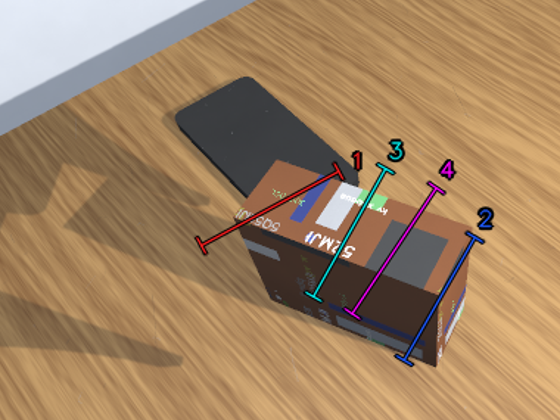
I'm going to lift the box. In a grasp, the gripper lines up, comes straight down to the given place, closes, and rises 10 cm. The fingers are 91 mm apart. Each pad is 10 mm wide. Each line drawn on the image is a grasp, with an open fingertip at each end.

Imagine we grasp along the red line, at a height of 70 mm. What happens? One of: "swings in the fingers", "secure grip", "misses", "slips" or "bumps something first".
slips
